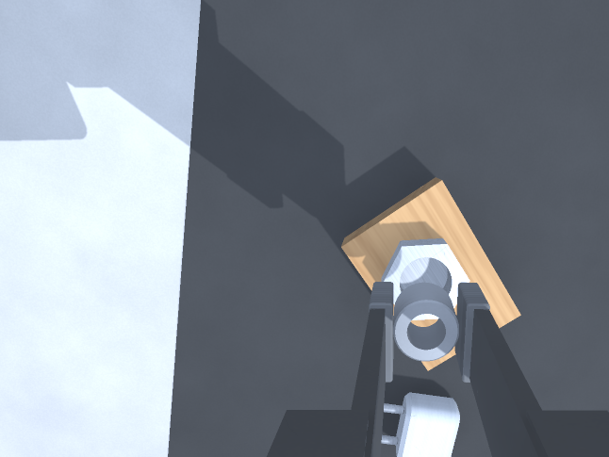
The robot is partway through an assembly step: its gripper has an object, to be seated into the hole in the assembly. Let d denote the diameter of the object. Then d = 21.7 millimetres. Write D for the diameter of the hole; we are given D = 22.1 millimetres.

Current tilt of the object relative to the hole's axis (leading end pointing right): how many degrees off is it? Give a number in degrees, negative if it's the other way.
2.9

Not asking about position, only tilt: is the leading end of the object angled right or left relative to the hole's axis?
right

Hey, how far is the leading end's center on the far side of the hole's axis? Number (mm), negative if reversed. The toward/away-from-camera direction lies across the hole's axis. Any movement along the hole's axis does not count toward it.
1.7

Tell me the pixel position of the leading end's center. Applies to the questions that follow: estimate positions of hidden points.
(423, 310)

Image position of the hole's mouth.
(425, 283)

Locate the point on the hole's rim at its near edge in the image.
(417, 258)

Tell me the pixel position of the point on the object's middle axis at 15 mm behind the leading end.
(425, 325)

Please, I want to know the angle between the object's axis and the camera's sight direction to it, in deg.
19.6

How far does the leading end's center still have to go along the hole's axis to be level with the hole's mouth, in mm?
27.2 mm

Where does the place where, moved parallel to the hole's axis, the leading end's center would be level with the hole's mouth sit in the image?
(417, 290)

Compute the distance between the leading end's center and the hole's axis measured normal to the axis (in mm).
4.5
